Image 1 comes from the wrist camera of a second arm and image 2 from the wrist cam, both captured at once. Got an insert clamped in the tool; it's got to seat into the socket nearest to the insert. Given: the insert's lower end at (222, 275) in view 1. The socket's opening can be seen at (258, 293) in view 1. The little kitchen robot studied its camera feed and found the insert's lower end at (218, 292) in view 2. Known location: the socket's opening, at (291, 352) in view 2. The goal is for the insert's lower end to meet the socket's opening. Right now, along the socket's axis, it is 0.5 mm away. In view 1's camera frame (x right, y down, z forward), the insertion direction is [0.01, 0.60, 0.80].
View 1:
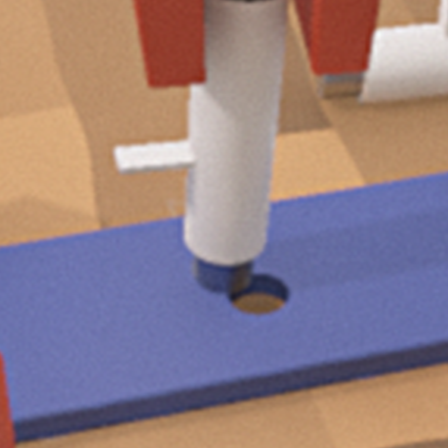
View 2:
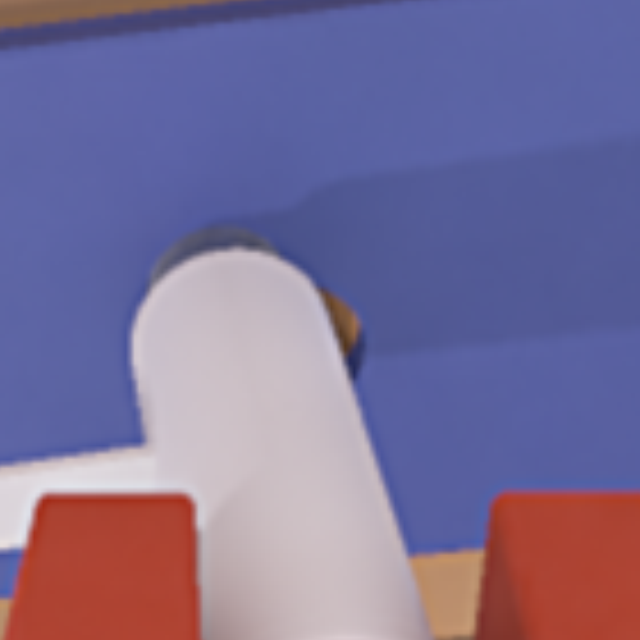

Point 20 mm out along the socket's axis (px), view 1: (258, 180)
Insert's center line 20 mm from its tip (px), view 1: (230, 160)
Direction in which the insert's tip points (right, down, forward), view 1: [-0.07, 0.61, 0.79]
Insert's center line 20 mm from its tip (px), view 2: (257, 455)
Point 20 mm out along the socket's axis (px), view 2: (313, 519)
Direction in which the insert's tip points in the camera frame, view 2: [-0.08, -0.63, 0.77]
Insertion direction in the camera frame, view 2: [0.00, -0.63, 0.77]
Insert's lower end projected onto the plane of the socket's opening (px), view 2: (217, 288)
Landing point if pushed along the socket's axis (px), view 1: (222, 277)
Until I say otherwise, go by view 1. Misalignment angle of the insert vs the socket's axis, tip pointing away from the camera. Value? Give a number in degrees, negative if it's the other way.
0
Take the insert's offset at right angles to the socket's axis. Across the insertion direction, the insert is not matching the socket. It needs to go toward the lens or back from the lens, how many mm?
Toward the lens, 3.7 mm.
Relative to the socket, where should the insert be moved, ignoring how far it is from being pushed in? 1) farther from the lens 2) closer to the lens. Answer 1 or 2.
2
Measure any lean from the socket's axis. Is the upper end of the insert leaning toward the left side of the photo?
No
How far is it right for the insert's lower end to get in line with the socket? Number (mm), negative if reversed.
5.2
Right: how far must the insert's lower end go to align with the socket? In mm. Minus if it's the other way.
5.2
